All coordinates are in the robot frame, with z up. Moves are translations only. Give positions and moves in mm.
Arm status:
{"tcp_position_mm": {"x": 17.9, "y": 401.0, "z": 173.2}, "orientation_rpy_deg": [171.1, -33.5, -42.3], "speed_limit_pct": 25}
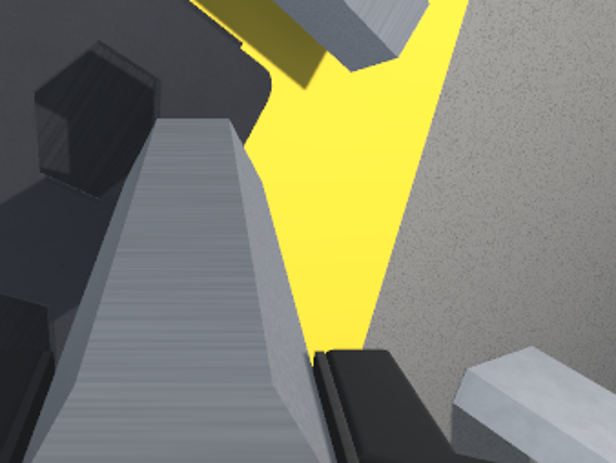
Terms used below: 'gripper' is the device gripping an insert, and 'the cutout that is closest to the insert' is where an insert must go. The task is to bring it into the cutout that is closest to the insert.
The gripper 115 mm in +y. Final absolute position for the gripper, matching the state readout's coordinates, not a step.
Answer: {"x": 17.9, "y": 516.0, "z": 173.2}

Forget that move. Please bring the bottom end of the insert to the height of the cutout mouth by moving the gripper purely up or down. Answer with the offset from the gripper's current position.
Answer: {"x": 0.0, "y": 0.0, "z": -16.7}
